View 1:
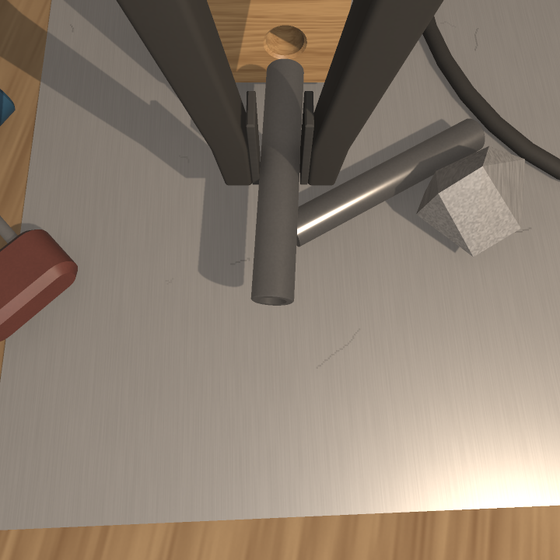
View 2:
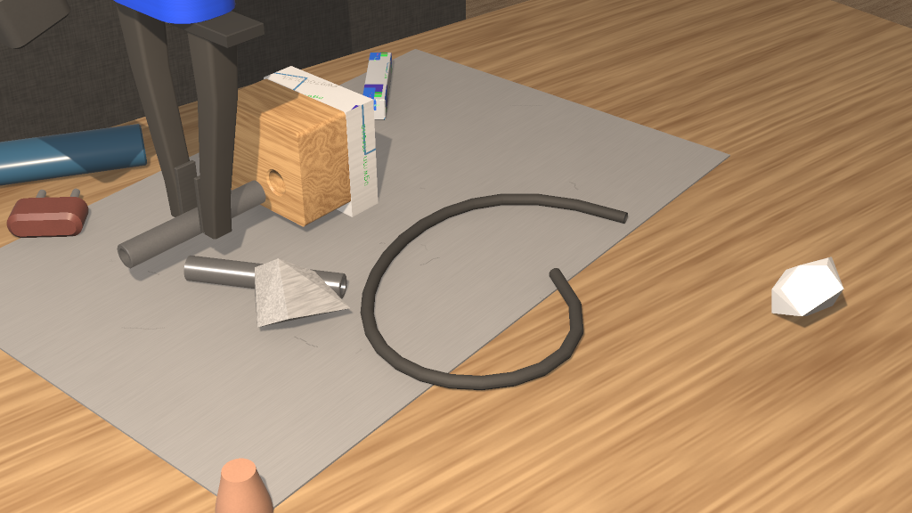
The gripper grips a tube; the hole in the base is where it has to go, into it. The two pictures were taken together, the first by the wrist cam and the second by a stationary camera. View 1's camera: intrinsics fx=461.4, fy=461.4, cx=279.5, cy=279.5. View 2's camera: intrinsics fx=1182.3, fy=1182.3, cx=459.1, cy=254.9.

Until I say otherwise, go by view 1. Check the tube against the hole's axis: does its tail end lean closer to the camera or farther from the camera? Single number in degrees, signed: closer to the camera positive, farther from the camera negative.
-1.7
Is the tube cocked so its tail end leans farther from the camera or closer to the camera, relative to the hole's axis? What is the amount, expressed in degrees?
Farther, 1.7°
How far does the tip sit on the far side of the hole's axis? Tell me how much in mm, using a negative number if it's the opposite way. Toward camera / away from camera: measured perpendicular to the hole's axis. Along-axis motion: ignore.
0.0
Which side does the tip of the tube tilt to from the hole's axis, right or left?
Right
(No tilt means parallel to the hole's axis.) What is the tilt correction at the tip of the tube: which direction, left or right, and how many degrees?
Left, 2.9°
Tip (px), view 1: (285, 72)
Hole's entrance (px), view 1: (285, 43)
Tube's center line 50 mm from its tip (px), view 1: (277, 202)
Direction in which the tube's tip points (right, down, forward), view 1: [0.05, -0.96, 0.26]
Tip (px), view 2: (258, 191)
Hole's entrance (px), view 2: (276, 182)
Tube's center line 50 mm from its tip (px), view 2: (179, 229)
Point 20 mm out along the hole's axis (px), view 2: (247, 196)
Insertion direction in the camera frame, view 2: [0.66, -0.41, 0.63]
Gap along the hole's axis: 12.6 mm
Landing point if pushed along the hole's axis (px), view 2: (276, 182)
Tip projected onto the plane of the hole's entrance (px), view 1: (285, 43)
